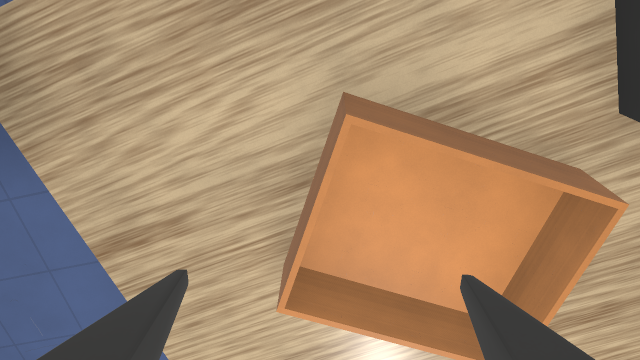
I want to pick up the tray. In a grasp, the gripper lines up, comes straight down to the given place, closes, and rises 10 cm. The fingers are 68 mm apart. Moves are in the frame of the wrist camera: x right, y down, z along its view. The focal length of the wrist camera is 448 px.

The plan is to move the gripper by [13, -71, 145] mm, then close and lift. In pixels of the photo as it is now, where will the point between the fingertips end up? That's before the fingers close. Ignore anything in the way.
[344, 99]

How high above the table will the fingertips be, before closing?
9 mm

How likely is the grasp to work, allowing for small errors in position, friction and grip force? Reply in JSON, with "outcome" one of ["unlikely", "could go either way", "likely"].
{"outcome": "unlikely"}
